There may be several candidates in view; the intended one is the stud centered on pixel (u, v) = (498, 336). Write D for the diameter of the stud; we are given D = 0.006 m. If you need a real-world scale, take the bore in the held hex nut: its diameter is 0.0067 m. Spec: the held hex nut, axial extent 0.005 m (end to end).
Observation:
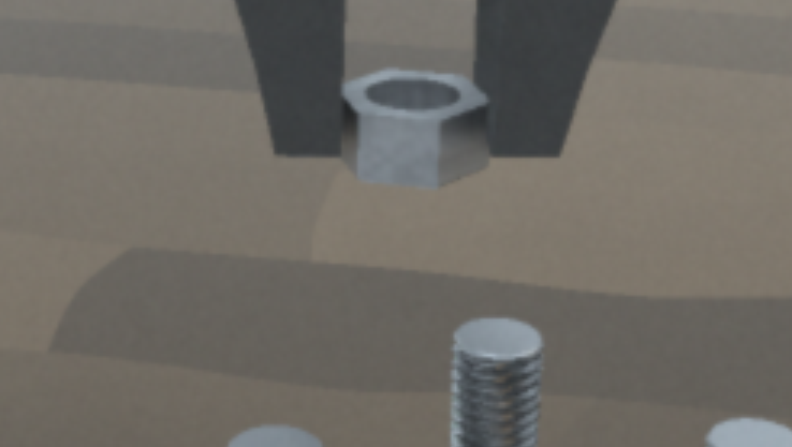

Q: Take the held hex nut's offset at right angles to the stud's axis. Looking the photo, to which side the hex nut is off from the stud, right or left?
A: Left
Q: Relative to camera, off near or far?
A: Far
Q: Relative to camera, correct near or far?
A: Near
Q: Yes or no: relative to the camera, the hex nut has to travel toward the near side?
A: Yes
